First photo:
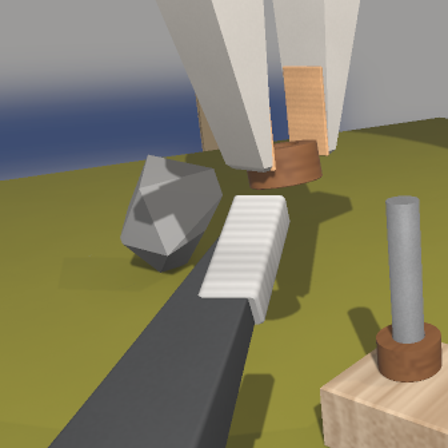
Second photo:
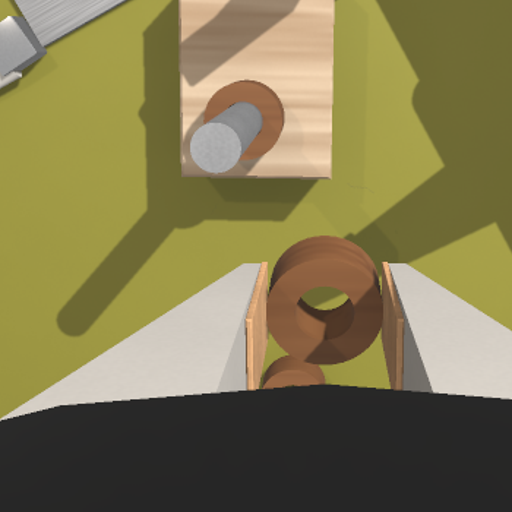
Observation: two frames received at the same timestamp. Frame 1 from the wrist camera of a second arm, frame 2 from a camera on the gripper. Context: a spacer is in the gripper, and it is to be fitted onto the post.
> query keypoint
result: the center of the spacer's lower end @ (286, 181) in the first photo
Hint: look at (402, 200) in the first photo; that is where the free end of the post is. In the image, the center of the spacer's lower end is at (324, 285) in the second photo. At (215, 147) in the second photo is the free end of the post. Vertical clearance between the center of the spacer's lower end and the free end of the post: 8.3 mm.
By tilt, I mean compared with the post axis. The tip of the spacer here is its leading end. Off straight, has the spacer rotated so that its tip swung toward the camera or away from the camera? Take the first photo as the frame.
Toward the camera
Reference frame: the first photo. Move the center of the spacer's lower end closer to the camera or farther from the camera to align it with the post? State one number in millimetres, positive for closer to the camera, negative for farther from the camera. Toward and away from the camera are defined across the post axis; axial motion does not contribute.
-0.3
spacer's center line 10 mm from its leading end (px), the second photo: (324, 310)
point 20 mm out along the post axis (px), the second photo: (197, 165)
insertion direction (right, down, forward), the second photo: [0.00, -0.15, 0.99]
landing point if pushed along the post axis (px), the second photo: (324, 271)
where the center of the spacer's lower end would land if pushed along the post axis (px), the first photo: (289, 208)
